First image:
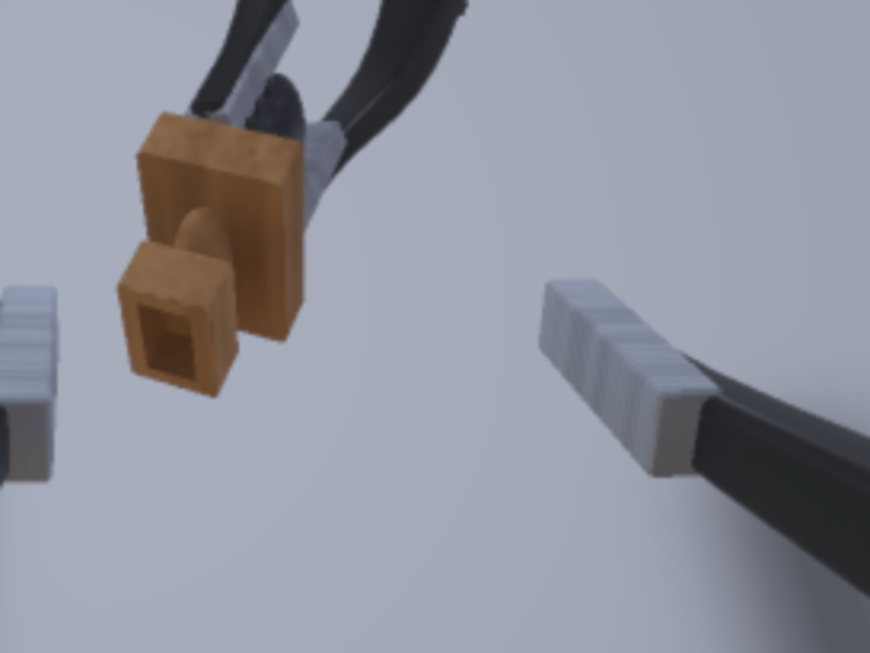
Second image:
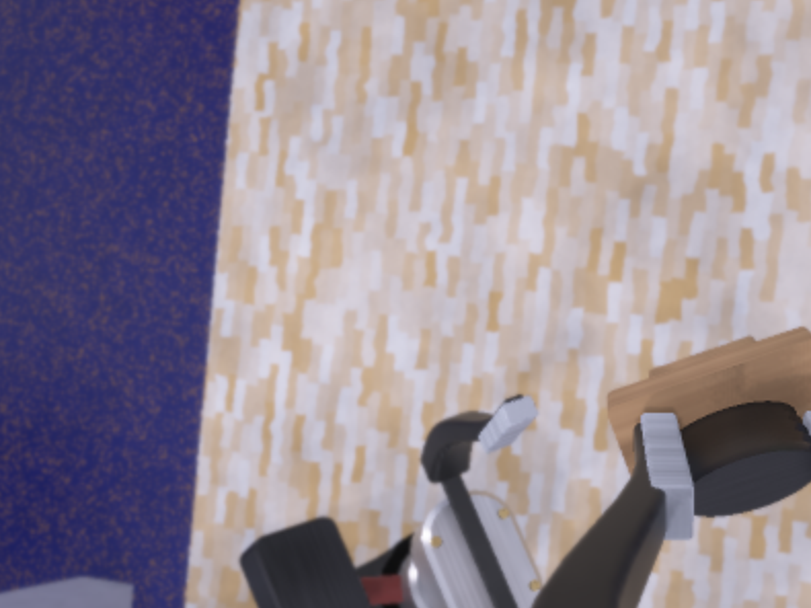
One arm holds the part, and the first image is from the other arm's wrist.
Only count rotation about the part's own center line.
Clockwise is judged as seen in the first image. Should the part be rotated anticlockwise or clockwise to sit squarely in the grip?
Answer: anticlockwise
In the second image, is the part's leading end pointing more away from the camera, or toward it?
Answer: away
